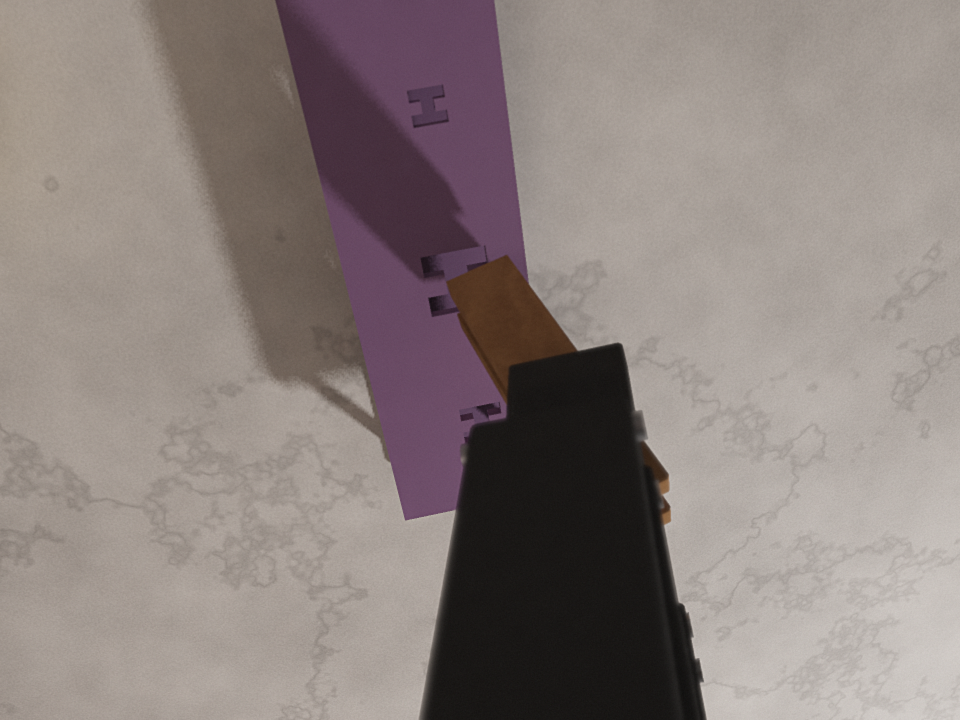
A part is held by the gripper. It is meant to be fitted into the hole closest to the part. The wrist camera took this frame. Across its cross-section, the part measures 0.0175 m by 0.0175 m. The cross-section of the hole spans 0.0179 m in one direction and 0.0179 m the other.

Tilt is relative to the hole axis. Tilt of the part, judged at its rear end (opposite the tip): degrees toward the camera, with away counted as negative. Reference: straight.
-18.2°
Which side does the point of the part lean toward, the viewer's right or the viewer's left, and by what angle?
The viewer's left, 8.6°
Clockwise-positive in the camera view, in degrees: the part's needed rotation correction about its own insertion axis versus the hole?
9.0°
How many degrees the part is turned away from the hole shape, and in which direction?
9.0° counterclockwise
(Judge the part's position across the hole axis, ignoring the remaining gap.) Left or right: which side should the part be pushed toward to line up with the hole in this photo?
left
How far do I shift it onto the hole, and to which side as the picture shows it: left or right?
5 mm to the left
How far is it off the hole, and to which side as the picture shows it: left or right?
5 mm to the right
